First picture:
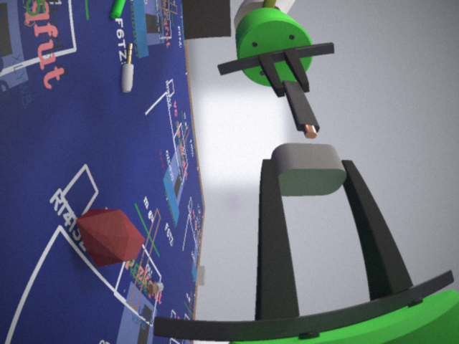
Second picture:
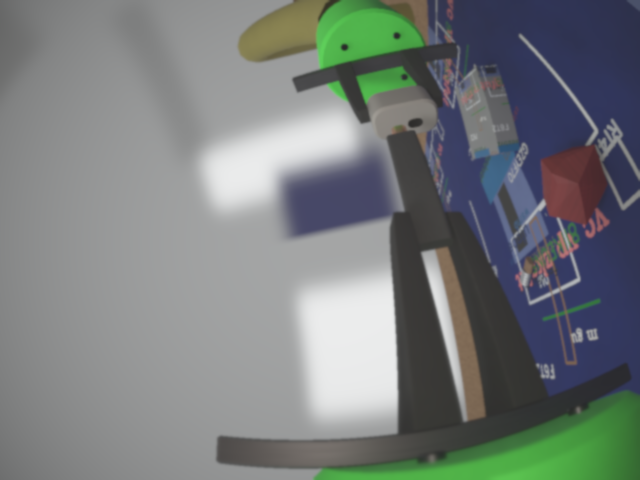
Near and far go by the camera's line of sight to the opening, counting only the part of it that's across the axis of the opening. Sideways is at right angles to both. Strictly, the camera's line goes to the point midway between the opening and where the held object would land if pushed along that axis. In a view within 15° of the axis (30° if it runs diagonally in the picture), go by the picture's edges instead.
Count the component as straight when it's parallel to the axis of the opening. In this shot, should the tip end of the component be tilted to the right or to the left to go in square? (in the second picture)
It should be tilted to the left.

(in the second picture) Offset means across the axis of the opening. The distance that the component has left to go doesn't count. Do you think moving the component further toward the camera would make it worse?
Yes

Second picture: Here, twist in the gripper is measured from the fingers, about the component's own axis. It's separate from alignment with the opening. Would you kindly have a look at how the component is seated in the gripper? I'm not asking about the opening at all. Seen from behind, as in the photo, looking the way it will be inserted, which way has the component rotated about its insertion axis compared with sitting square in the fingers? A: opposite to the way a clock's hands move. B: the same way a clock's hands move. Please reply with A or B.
A

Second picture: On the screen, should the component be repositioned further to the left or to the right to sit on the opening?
It should be repositioned further to the right.

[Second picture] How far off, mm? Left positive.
8.1 mm

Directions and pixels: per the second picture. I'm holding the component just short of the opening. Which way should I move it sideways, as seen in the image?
Right.
